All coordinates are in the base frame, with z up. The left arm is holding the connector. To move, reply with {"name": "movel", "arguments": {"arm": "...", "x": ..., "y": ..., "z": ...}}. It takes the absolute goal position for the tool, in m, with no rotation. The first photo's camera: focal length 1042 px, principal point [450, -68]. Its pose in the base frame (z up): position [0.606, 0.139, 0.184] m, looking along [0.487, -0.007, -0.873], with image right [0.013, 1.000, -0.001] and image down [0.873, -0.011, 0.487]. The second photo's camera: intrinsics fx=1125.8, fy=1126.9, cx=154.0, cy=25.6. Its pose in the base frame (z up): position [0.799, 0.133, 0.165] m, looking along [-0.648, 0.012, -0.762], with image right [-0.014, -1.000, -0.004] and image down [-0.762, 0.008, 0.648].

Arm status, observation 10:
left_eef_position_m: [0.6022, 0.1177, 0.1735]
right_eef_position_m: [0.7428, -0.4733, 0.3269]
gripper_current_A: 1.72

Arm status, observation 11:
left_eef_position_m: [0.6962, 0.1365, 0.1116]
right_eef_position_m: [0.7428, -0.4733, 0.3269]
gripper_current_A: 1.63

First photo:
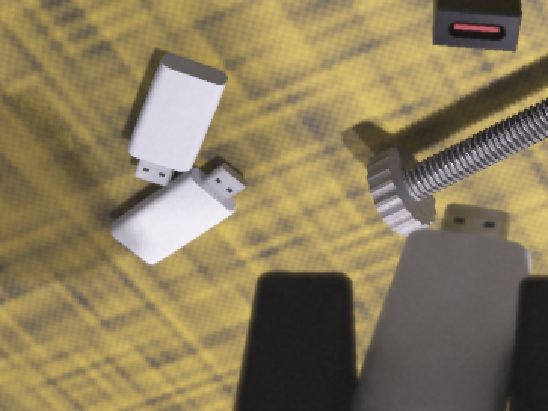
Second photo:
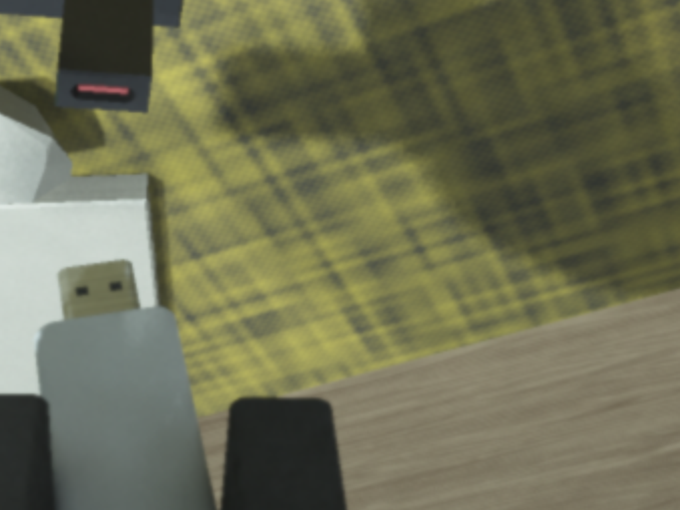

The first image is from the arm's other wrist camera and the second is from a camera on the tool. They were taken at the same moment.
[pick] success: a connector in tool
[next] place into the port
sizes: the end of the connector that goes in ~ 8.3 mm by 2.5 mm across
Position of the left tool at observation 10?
[0.6022, 0.1177, 0.1735]
